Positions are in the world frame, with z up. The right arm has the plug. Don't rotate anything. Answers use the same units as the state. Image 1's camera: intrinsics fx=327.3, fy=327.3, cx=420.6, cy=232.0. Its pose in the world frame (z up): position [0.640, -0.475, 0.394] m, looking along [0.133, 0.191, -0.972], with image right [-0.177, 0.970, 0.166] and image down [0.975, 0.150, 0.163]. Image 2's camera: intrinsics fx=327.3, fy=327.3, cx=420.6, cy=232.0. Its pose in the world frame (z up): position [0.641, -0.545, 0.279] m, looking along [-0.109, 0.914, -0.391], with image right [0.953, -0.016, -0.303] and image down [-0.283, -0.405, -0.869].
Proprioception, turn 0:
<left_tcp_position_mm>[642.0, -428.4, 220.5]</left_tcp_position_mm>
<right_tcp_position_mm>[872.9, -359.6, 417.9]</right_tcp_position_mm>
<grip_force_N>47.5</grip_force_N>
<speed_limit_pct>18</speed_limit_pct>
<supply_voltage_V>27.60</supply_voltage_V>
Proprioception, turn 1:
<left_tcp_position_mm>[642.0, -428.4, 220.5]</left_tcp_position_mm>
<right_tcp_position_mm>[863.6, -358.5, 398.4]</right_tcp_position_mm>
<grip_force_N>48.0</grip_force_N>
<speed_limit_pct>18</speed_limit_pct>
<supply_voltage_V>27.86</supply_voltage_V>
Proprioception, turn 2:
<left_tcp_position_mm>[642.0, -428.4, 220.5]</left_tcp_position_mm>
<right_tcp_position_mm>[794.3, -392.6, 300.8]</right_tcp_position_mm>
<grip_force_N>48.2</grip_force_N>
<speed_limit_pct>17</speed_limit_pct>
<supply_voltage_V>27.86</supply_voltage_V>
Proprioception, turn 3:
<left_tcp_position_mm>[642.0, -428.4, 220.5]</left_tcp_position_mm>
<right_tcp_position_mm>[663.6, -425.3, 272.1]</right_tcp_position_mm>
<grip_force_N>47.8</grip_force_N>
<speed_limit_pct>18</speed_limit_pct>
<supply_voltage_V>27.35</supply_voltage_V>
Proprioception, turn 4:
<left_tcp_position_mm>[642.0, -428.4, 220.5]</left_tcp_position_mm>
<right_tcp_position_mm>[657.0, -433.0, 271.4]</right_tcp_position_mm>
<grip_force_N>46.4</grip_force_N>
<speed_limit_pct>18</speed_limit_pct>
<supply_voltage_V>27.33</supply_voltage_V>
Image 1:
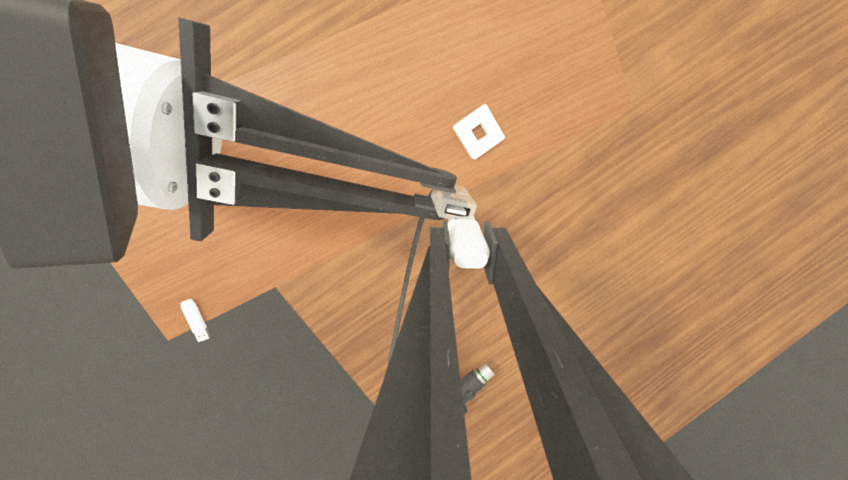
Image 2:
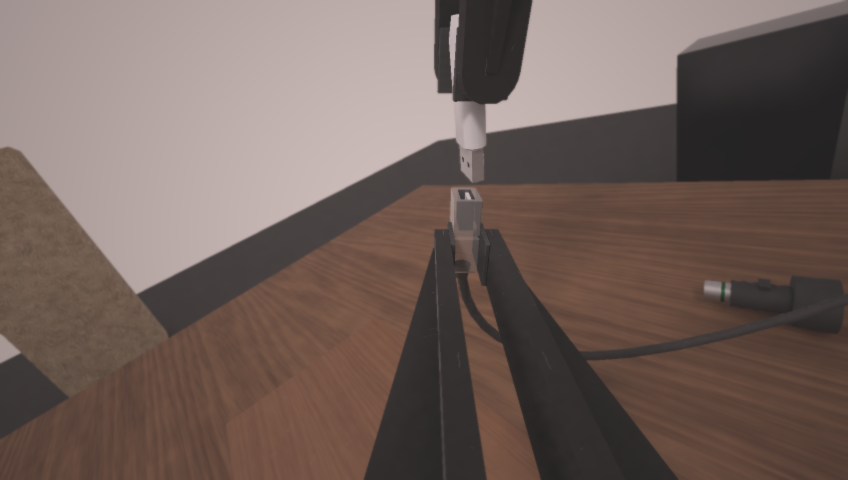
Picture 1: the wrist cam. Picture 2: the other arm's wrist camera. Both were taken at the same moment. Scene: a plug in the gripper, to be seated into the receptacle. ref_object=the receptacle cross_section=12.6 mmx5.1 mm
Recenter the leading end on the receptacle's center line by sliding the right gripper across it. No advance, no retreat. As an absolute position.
[655.0, -433.8, 272.0]

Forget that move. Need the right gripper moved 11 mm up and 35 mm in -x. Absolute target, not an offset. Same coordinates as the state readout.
[622.0, -433.0, 282.4]
